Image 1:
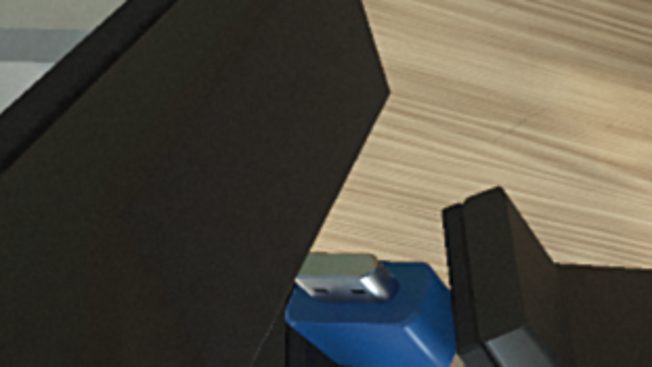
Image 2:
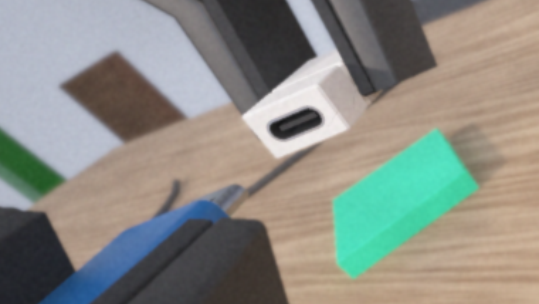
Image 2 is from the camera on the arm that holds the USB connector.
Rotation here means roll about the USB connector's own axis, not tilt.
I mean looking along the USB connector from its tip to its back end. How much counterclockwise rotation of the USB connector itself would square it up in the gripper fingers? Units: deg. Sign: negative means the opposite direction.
25
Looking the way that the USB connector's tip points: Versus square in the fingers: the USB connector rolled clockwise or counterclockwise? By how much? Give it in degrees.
25° counterclockwise
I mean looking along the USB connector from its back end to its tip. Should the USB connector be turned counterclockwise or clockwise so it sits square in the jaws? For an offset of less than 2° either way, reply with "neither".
clockwise
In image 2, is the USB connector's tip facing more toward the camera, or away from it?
away
